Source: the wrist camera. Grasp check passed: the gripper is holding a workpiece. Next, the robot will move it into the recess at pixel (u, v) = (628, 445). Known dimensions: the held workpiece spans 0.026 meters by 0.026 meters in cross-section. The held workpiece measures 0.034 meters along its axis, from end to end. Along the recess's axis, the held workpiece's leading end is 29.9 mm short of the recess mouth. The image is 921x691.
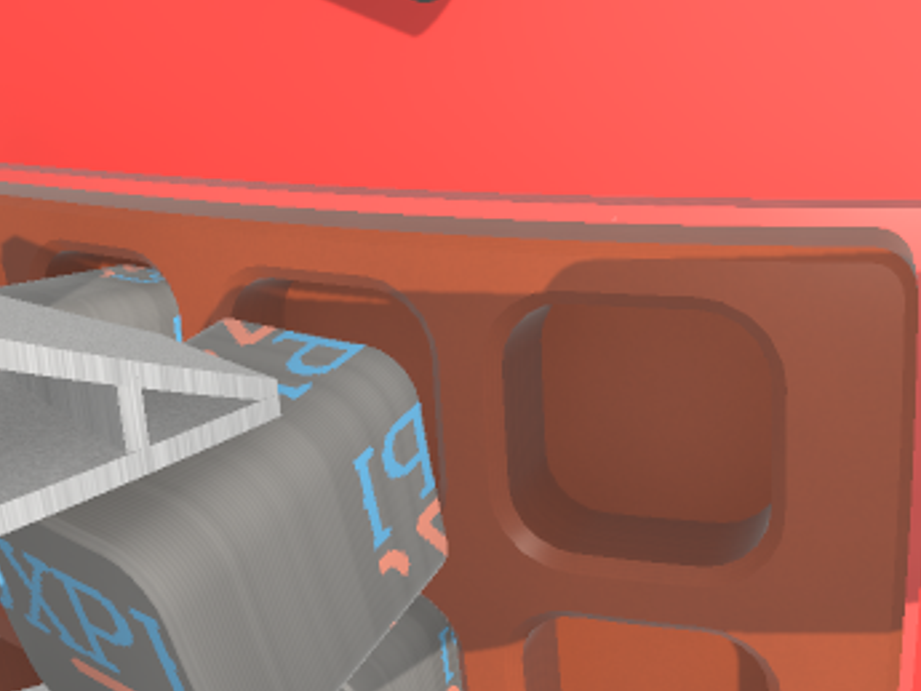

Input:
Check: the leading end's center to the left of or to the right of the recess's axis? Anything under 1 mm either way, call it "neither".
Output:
Left
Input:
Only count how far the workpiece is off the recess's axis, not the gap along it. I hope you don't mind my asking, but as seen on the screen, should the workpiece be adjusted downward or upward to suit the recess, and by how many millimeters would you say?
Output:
Downward, 7.2 mm
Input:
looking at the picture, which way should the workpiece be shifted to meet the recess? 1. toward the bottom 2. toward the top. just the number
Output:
1
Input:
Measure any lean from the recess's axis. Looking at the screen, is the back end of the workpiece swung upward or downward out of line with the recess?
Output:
downward
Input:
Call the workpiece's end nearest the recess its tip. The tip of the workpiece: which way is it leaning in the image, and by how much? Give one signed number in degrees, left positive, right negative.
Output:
-3.8°
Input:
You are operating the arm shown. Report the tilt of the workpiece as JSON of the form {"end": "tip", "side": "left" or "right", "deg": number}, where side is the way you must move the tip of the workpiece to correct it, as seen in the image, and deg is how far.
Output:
{"end": "tip", "side": "left", "deg": 3.8}
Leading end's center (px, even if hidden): [325, 446]
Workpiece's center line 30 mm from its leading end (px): [121, 620]
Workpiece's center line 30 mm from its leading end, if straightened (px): [117, 558]
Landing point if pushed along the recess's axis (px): [454, 372]
